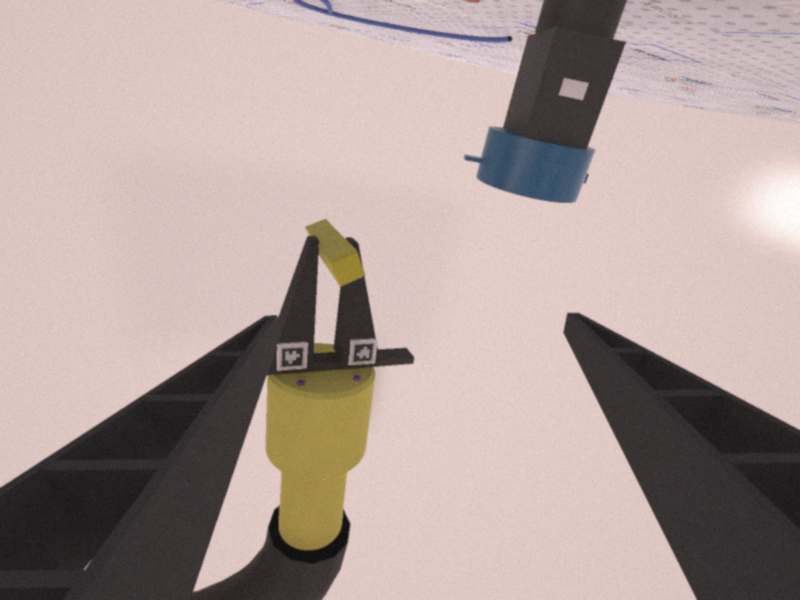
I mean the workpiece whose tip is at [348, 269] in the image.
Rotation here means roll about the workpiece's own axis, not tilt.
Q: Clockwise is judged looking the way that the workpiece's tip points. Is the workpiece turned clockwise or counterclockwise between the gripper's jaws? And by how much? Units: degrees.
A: clockwise, 25°
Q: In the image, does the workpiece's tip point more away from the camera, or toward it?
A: toward
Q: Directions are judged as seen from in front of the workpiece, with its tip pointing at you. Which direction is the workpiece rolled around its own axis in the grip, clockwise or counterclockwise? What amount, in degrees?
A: counterclockwise, 25°
